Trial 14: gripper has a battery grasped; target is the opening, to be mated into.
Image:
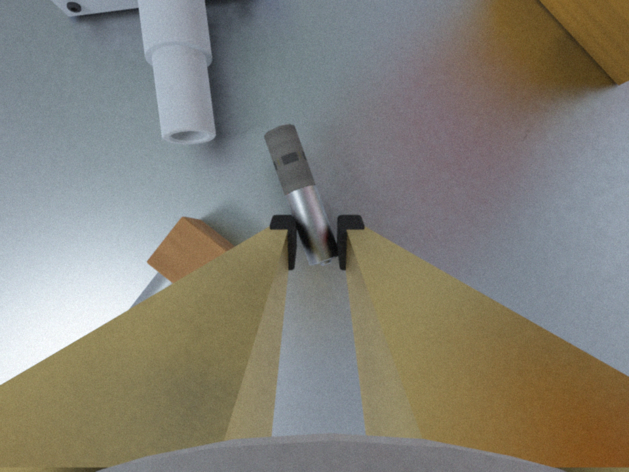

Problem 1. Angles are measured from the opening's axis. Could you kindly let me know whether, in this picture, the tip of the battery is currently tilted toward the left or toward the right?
The tip is tilted toward the left.

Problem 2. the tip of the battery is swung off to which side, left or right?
left

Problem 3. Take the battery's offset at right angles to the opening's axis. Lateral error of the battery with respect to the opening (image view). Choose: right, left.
Right

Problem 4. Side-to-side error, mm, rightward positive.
28.8 mm

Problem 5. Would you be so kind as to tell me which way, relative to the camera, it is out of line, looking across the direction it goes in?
Toward the camera

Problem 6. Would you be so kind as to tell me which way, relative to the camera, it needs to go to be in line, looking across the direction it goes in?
Away from the camera

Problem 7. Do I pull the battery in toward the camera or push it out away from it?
Push it out away from the camera, 9.3 mm.
